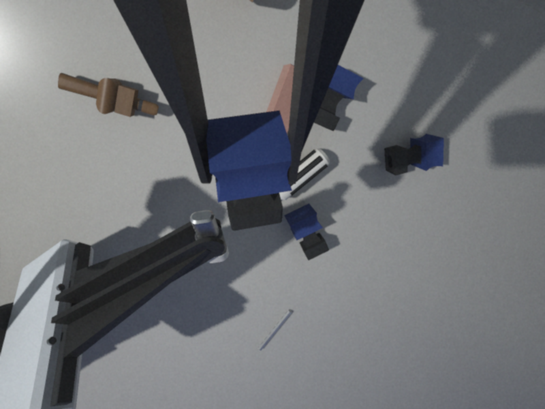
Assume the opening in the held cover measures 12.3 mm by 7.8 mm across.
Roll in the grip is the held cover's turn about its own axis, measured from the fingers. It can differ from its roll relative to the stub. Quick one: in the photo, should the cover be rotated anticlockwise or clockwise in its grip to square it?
It should be rotated clockwise in its grip.
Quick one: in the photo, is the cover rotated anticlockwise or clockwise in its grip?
It's rotated anticlockwise in its grip.
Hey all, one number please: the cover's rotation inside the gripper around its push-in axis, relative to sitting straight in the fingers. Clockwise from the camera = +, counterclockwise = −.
-10°
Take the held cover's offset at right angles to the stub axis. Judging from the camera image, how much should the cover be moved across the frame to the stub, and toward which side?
24 mm toward the left
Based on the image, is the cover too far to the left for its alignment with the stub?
No
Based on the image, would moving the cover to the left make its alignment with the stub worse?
No
